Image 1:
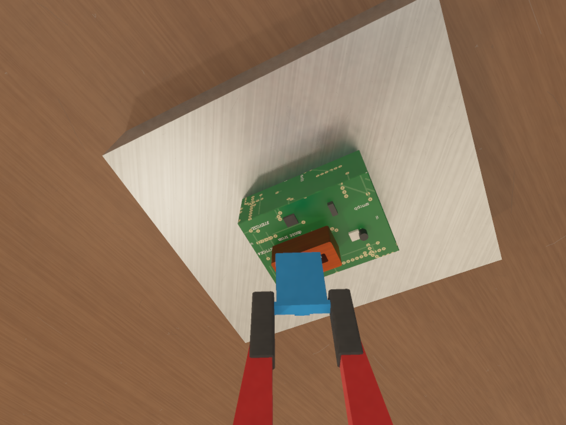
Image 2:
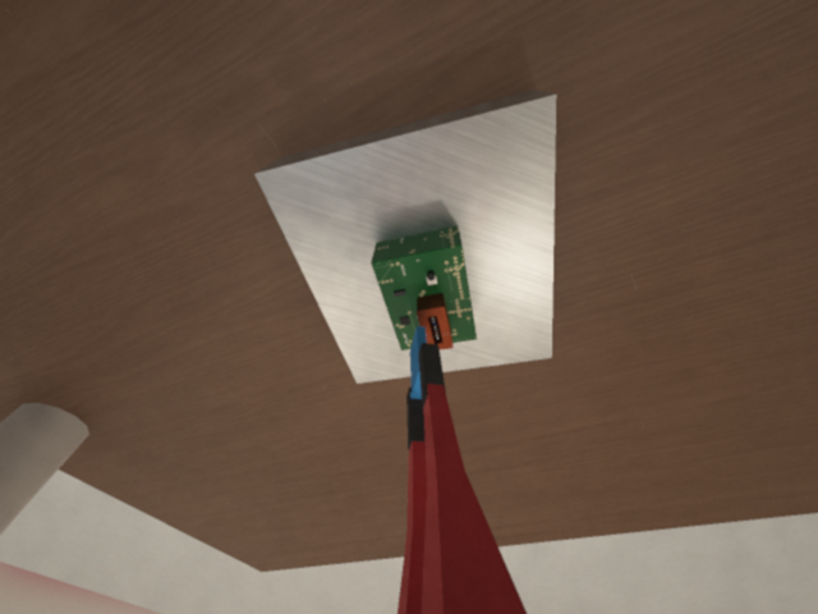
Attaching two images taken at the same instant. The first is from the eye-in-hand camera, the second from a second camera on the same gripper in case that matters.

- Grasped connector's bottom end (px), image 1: (298, 256)
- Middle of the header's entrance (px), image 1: (306, 264)
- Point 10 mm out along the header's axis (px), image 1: (307, 279)
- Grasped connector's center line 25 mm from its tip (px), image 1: (301, 300)
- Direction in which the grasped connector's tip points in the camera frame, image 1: [-0.02, -0.57, 0.82]
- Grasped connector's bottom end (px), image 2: (417, 340)
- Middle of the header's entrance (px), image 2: (435, 330)
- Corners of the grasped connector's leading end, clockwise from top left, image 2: (416, 325), (425, 326), (417, 353), (409, 352)
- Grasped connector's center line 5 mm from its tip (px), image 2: (417, 346)
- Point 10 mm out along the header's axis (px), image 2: (436, 343)
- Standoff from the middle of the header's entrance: 5.4 mm
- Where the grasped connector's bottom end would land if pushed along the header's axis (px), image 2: (417, 333)
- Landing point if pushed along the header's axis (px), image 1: (297, 248)
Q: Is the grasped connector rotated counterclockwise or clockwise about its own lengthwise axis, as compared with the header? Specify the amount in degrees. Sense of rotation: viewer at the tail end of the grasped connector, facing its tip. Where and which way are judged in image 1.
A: Clockwise, 24°
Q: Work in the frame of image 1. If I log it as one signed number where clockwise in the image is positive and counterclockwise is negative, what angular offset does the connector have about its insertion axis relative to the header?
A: 24°
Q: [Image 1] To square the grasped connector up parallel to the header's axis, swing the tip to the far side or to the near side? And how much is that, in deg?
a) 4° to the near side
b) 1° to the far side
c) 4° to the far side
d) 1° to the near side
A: c
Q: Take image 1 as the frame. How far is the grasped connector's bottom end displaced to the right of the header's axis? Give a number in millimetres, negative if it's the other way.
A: -3.5
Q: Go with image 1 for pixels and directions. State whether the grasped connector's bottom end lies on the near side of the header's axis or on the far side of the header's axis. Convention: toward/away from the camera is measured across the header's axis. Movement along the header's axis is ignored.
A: Near side
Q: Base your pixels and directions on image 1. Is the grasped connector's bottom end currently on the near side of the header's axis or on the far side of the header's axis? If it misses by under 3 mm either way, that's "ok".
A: Near side
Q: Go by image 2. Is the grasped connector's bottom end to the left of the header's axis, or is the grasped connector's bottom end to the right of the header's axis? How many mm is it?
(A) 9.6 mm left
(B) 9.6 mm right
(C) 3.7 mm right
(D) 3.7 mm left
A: A
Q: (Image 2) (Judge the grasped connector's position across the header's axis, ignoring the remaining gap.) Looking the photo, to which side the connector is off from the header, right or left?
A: Left
